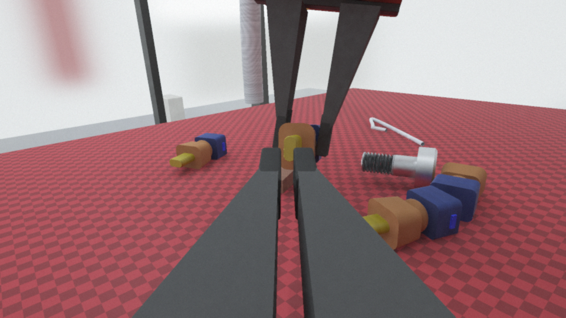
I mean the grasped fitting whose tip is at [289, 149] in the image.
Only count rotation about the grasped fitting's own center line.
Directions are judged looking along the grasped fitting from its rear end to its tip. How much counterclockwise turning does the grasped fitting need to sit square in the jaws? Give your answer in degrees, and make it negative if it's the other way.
8
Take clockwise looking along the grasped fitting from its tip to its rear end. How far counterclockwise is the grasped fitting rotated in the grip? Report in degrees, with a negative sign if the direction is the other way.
8
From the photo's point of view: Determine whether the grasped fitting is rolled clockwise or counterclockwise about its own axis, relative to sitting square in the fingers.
counterclockwise
